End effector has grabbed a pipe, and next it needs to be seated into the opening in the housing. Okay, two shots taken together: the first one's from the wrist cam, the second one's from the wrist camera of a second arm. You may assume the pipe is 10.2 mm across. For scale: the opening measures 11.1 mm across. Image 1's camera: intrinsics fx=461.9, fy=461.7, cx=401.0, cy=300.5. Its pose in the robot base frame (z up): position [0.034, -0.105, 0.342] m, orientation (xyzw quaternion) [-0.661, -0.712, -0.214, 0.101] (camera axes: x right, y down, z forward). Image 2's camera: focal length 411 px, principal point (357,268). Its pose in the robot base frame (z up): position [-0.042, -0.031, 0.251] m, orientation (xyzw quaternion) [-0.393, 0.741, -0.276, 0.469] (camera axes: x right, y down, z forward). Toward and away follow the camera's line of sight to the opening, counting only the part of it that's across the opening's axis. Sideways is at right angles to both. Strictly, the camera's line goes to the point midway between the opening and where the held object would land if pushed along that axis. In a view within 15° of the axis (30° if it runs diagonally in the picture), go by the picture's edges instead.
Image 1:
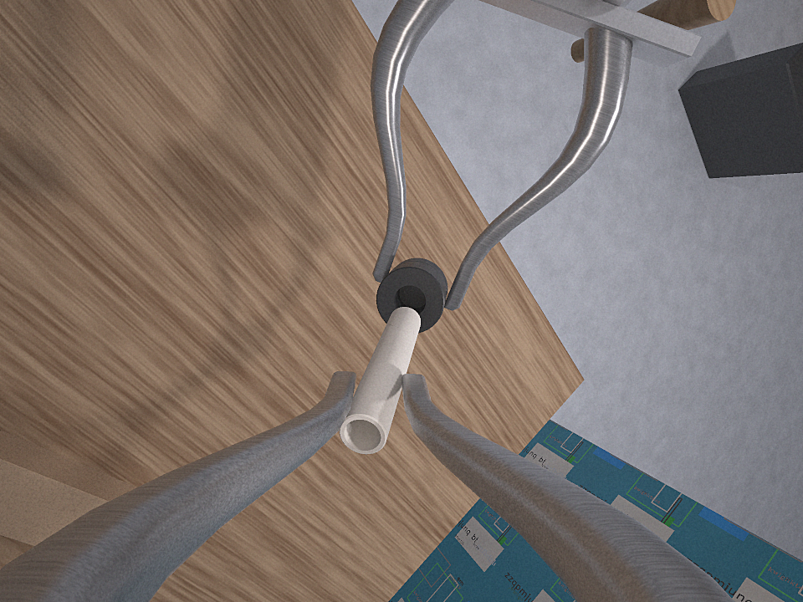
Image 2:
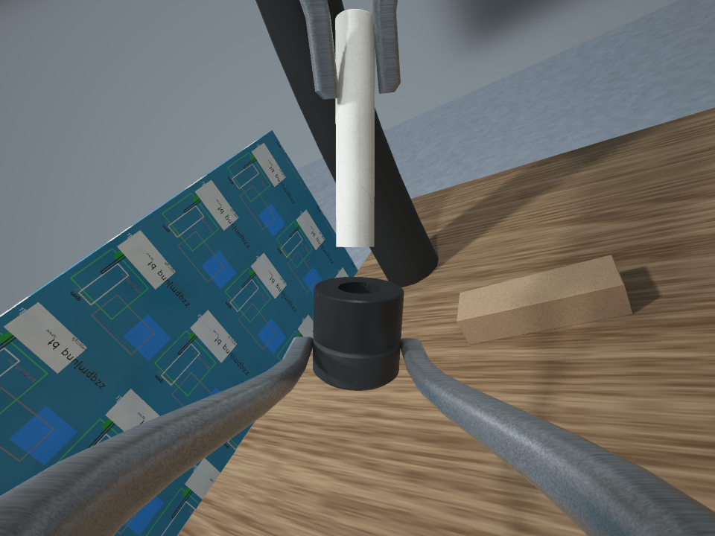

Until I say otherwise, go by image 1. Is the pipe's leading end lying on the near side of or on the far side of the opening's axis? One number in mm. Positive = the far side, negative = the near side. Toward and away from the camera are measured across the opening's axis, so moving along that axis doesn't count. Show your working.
Image 1: leading end at (405,321), opening at (409,301)
Image 2: leading end at (355,246), opening at (358,287)
Let g be the gap along the axis, d the offset away from image 1's camera, and s the offset to the right in image 1
s ≈ 1.9 mm
In image 1 it looks 6.4 mm out along the axis: 0.26 g + 0.97 d - 0.02 s = 6.4
In image 2 it looks 10.9 mm out along the axis: 0.96 g + 0.27 d + 0.03 s = 10.9
Solving: g = 10.2 mm, d = 3.9 mm
So: 3.9
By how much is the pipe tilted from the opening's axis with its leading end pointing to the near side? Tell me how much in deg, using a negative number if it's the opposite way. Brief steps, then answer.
Leading end at (405,321)
50 mm back along its center line: (371,411)
If it were straight, that would be at (373,382)
The difference has a component of 28.4 px to the far side
At about 4.08 px/mm, that's 28.4 / 4.08 = 7.0 mm
Its tail end leans asin(7.0 / 50) = 8° that way, so its leading end points to the near side
So: 8
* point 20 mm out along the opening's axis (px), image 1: (401,316)
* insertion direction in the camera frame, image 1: [0.15, -0.22, 0.96]
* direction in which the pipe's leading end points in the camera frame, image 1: [0.16, -0.37, 0.92]
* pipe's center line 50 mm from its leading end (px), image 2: (355,52)
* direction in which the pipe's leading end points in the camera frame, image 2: [0.00, 1.00, 0.08]
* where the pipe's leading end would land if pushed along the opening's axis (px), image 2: (353,283)
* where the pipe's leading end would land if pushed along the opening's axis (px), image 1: (409,313)
